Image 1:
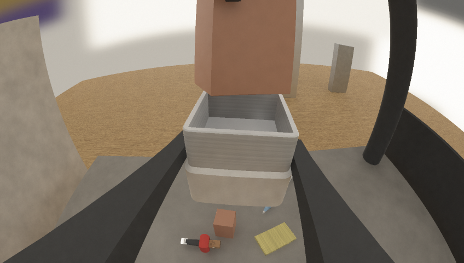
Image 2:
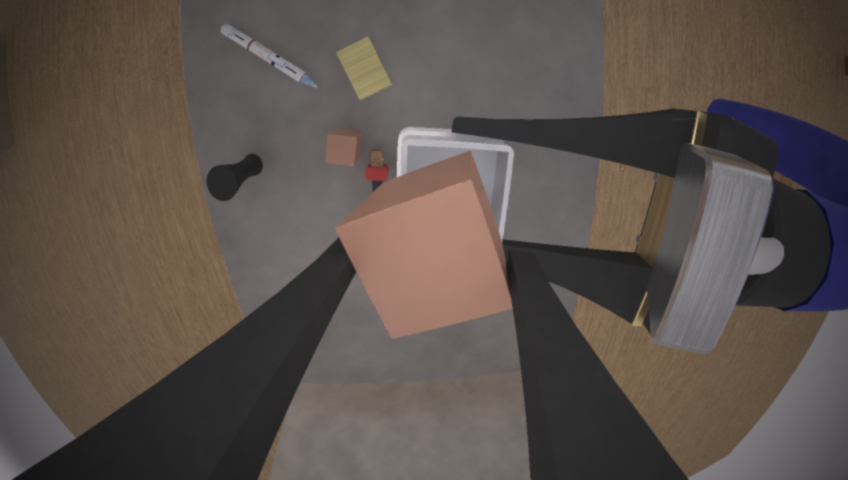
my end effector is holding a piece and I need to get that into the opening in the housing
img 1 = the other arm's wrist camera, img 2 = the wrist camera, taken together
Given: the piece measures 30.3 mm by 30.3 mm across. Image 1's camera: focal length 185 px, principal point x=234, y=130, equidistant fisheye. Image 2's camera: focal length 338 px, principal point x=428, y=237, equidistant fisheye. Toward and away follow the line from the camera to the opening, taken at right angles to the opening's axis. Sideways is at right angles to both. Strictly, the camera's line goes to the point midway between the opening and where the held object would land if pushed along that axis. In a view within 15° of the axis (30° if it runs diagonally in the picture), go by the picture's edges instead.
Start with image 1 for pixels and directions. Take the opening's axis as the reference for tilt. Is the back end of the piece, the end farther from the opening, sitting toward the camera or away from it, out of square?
Away from it
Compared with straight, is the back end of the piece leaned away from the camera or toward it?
Away from the camera
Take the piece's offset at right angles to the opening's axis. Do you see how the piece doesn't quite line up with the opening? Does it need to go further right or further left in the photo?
It needs to go further right.
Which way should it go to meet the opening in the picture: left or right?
Right
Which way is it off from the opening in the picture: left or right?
Left
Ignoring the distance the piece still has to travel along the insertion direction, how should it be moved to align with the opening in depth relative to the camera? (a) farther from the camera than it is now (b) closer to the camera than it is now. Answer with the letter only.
b
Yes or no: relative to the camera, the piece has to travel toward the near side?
Yes
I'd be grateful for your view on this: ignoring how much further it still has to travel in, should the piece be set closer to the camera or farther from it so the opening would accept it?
closer
